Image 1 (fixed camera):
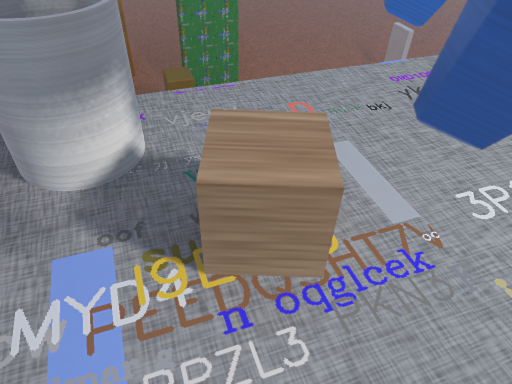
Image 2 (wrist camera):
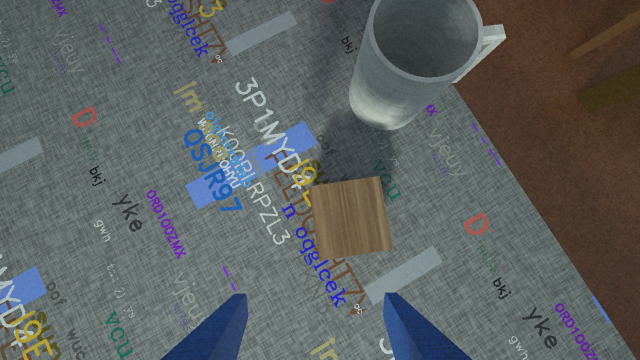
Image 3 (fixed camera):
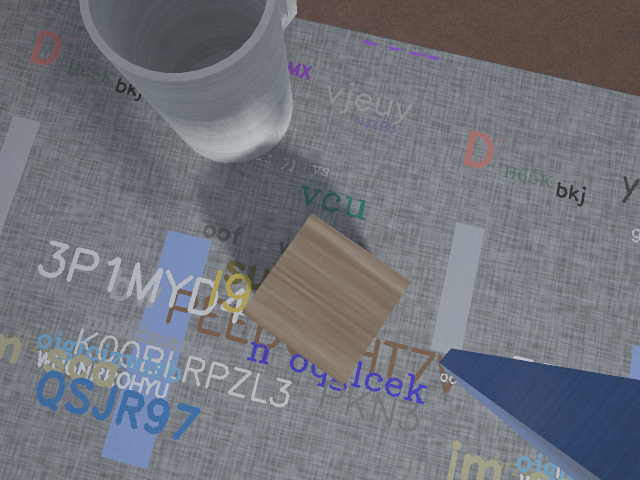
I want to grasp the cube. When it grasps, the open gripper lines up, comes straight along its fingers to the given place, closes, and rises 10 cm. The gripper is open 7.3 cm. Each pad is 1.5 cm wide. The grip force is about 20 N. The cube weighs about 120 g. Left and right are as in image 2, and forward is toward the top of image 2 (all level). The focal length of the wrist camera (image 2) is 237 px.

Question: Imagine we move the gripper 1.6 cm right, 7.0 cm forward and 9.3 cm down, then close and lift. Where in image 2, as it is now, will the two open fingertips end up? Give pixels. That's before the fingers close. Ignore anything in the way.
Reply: (295, 188) and (371, 188)

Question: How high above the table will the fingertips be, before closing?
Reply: 1.9 cm

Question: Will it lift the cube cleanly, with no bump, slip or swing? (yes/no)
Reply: no

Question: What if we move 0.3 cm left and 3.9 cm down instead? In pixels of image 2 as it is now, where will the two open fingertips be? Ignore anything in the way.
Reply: (258, 282) and (363, 281)

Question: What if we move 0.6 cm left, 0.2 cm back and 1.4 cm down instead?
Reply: (244, 298) and (366, 297)
